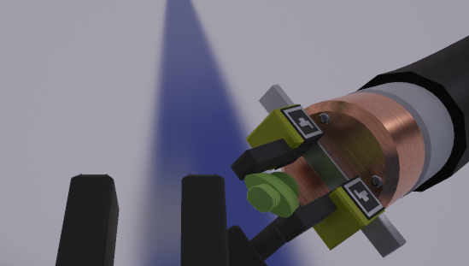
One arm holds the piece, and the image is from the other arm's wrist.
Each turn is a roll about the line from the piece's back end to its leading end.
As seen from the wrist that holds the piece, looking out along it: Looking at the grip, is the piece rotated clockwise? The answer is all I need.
Yes
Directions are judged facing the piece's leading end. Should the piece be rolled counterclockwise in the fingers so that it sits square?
No
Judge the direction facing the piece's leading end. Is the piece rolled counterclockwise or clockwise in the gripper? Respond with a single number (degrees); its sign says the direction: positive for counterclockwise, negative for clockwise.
11
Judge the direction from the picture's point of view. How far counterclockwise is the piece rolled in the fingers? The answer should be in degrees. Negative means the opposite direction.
11
